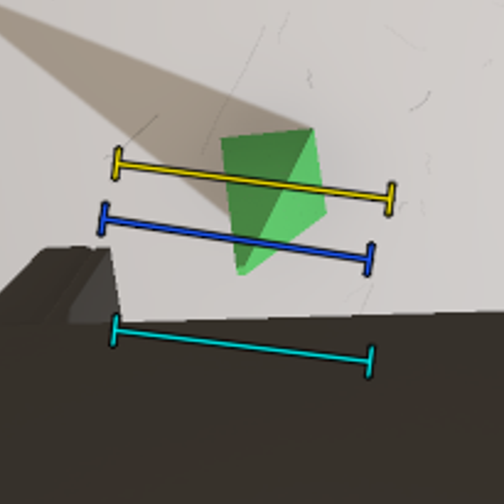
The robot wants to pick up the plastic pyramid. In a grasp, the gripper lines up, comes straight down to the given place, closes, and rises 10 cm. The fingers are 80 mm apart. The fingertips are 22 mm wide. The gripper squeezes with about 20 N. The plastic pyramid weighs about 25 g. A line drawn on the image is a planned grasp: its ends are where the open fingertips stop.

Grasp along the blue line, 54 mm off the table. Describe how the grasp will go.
It's held firmly, and lifts cleanly.
